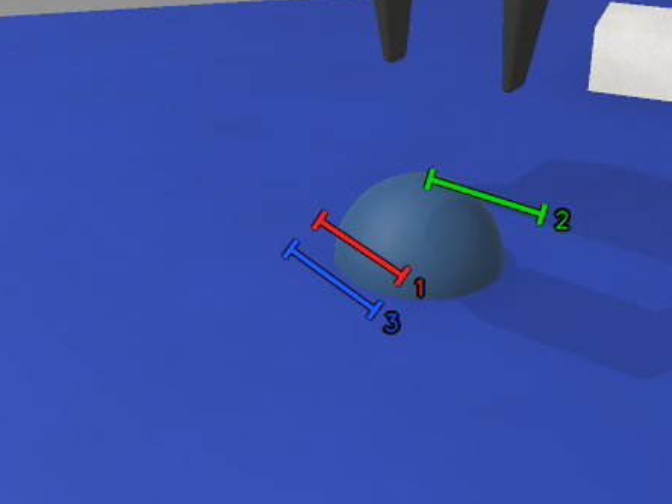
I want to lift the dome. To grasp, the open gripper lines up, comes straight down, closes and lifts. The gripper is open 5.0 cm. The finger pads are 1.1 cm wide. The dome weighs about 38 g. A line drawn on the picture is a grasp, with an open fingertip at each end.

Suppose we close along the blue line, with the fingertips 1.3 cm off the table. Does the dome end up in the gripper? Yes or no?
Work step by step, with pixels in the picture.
Open fingertips: (290, 249) and (374, 310)
Way in: clear.
Between the pads: nothing. They close 1.5 cm to the side of it.
Answer: No
